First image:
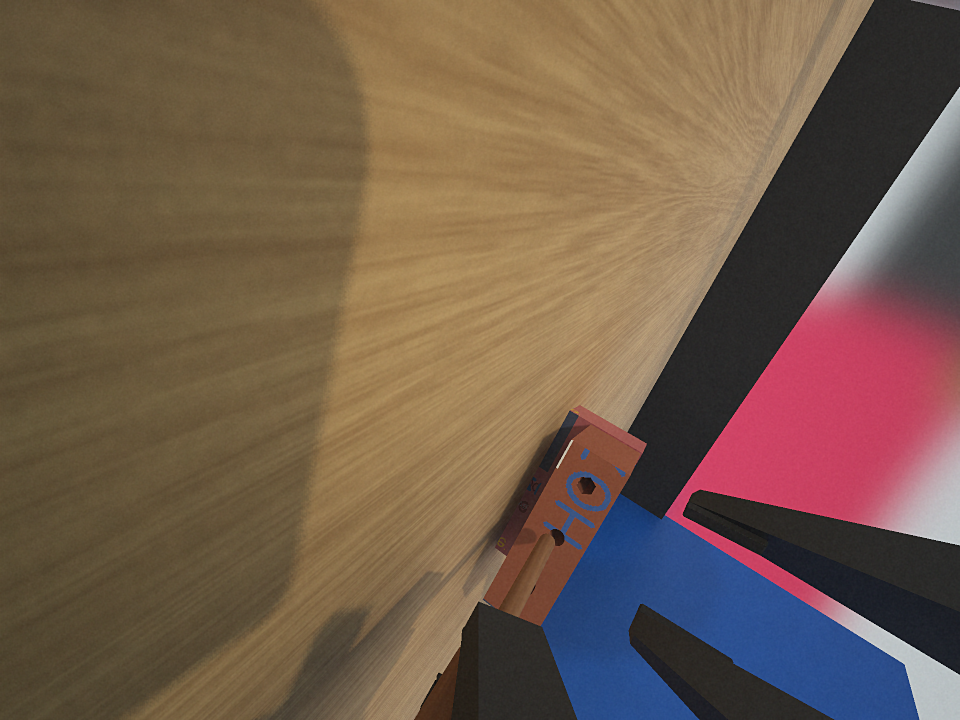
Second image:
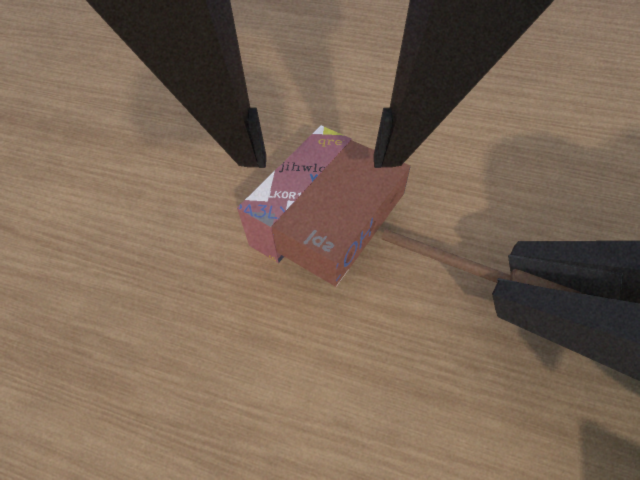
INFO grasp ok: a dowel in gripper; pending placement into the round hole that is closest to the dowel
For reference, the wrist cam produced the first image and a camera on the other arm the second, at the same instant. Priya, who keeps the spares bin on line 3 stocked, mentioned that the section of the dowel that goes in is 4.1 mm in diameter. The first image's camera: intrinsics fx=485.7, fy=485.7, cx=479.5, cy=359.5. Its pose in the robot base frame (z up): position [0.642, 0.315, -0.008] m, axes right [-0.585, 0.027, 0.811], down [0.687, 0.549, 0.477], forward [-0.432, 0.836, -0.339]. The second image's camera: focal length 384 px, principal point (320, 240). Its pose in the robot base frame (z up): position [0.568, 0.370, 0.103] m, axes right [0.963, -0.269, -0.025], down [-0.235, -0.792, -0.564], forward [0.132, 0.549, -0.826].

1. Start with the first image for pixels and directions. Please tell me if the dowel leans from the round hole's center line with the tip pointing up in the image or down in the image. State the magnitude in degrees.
6.4 degrees up
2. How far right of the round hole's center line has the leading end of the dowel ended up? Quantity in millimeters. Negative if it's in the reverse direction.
-1.1
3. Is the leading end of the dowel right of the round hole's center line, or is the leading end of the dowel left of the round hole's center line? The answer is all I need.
left
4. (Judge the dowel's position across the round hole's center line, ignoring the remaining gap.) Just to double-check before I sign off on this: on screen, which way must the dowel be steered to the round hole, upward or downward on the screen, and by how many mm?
Downward, 0.6 mm
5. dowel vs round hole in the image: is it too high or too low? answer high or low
high
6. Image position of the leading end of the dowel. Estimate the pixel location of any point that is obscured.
(547, 541)
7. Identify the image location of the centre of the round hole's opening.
(556, 537)
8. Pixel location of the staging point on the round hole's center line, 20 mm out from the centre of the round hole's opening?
(533, 569)
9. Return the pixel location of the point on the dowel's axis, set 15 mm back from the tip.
(530, 573)
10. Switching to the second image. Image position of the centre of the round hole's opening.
(372, 226)
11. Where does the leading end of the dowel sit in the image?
(383, 234)
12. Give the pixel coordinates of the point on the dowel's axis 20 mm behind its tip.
(436, 254)
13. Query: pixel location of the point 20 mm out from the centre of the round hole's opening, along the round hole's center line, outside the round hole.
(421, 251)
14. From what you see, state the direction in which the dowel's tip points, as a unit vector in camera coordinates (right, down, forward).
[-0.87, -0.35, 0.34]
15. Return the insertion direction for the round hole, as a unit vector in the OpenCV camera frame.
[-0.83, -0.45, 0.34]
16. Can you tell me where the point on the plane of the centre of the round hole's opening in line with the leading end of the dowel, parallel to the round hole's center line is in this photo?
(372, 228)
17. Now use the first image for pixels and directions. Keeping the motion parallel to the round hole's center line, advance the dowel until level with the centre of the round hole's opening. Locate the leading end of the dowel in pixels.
(552, 534)
